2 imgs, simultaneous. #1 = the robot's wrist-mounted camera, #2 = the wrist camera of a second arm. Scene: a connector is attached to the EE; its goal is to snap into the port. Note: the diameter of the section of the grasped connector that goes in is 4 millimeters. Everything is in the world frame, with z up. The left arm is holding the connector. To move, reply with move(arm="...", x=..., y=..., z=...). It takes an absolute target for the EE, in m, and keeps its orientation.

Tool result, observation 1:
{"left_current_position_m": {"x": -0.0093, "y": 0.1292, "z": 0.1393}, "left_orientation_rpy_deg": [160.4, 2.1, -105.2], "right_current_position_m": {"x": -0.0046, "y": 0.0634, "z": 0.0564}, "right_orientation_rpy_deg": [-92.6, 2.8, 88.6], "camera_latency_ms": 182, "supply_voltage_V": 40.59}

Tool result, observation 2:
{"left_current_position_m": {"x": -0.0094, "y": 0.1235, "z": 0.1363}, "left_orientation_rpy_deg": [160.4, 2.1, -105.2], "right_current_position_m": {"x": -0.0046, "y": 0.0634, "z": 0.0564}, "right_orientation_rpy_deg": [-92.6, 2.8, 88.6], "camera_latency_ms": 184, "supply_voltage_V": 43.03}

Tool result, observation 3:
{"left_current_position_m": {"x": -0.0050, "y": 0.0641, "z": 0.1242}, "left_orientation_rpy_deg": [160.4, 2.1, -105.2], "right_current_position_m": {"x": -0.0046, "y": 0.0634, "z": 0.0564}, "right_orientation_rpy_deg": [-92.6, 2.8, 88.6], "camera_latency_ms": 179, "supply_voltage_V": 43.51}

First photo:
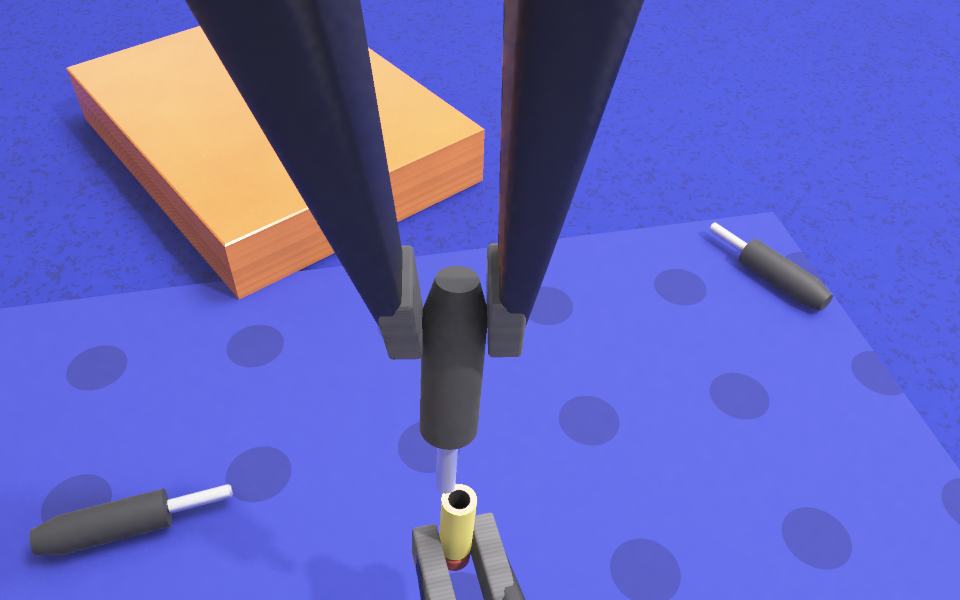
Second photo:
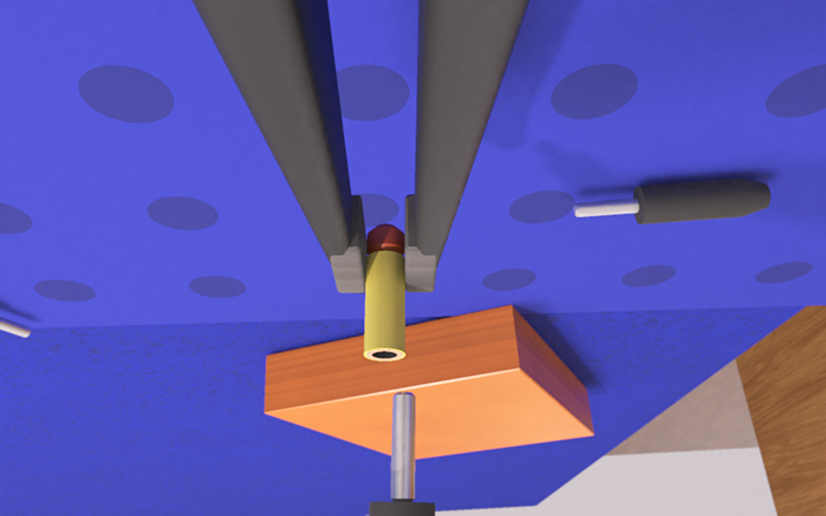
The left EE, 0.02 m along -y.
move(arm="left", x=-0.0050, y=0.0441, z=0.1242)

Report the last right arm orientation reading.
[-92.6, 2.8, 88.6]

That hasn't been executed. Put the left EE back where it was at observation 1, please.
move(arm="left", x=-0.0093, y=0.1292, z=0.1393)
